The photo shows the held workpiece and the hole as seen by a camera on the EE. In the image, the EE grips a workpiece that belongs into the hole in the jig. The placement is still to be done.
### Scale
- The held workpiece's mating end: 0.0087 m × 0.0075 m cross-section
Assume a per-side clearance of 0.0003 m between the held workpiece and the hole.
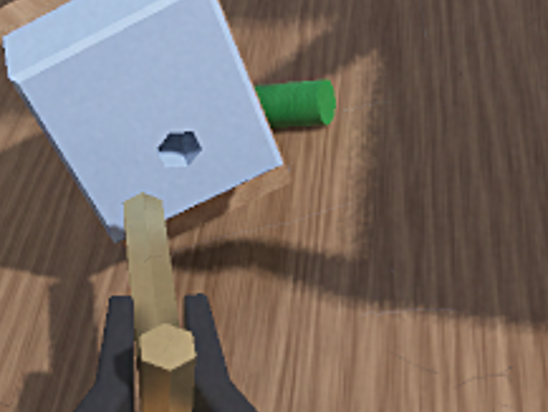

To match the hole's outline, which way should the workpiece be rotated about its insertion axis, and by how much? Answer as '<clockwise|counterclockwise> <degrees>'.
counterclockwise 23
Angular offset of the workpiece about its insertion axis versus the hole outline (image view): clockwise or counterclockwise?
clockwise
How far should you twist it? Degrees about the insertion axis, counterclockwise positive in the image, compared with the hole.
+23
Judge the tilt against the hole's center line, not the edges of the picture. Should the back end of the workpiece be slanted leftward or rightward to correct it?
It should be slanted rightward.
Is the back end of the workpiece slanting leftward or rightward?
It slants leftward.
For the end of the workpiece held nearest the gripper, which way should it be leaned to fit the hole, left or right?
right
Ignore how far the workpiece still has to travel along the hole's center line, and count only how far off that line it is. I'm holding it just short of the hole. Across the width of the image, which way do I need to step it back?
To the right.
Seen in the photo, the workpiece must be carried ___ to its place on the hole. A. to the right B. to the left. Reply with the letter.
A
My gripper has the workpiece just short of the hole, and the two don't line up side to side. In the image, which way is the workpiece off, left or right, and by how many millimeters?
Left, 10.4 mm
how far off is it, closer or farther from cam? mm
farther, 3.4 mm
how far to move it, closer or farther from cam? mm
closer, 3.4 mm
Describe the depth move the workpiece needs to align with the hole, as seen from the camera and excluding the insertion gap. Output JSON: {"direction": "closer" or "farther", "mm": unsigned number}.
{"direction": "closer", "mm": 3.4}
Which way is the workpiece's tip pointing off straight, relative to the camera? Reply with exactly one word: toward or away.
toward
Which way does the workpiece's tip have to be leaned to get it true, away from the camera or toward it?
Away
